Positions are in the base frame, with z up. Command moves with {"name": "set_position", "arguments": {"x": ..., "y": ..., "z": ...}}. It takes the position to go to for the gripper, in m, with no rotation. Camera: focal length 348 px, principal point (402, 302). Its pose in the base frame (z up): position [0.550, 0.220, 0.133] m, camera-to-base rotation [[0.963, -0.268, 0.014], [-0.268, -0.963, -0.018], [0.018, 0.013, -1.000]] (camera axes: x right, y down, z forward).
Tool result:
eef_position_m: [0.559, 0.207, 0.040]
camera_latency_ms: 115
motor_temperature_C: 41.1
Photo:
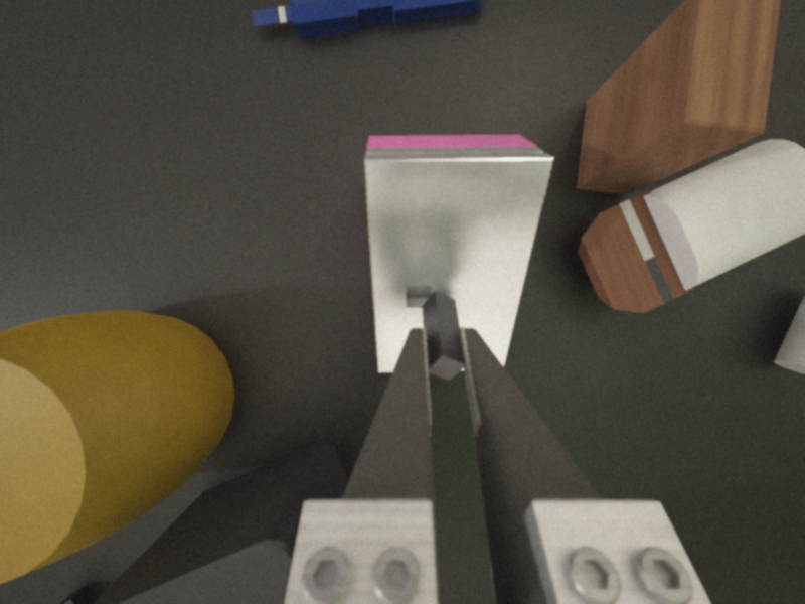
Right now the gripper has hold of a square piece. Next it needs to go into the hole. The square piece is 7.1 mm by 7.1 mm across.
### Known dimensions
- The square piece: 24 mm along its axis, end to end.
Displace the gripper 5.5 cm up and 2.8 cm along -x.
{"name": "set_position", "arguments": {"x": 0.531, "y": 0.207, "z": 0.095}}
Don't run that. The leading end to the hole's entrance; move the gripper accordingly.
{"name": "set_position", "arguments": {"x": 0.554, "y": 0.210, "z": 0.040}}
